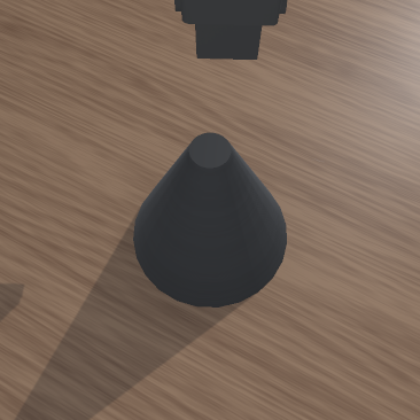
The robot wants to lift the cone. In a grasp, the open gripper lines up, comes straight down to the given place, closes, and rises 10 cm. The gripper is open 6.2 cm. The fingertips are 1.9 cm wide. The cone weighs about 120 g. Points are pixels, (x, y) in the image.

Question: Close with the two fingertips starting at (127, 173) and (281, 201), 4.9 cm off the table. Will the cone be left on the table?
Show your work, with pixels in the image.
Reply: Way in: clear.
The fingers overlap it by 2.3 cm from their tips.
Width at the pads: 3.3 cm
Once gripped, the pads press on it about 25° from head-on.
Weight: about 120 g
Center of mass: (210, 212), 0.3 cm horizontally from the middle of where it's gripped
The pads can hold that.
Answer: No.
